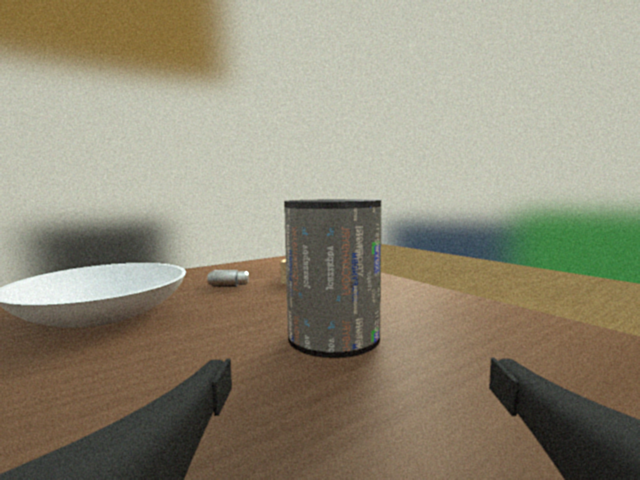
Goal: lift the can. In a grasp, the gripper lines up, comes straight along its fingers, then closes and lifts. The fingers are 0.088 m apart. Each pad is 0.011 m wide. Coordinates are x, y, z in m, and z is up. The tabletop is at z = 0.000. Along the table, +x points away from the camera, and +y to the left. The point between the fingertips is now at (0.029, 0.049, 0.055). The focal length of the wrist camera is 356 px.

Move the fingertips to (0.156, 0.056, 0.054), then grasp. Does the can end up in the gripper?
No

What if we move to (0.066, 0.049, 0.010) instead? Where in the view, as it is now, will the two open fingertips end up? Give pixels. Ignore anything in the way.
(255, 423) and (446, 423)

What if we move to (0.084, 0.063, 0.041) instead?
(231, 344) and (407, 343)
